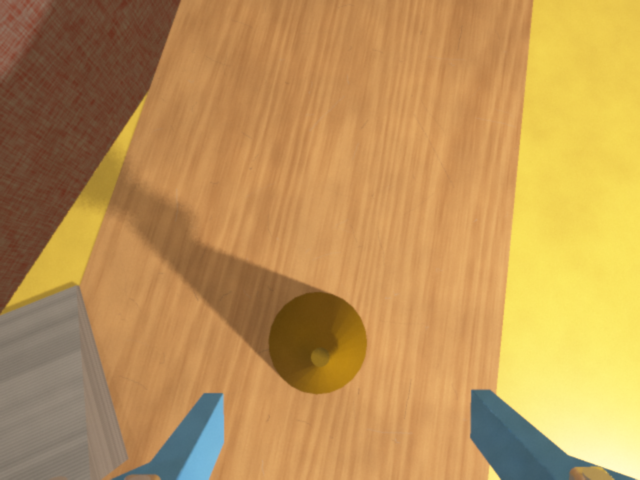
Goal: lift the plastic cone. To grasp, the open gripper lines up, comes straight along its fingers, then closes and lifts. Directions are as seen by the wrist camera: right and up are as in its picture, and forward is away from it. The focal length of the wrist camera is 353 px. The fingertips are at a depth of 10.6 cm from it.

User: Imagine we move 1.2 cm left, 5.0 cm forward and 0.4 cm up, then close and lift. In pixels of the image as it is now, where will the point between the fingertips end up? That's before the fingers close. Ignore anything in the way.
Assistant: (312, 351)

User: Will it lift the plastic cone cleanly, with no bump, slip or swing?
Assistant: Yes.
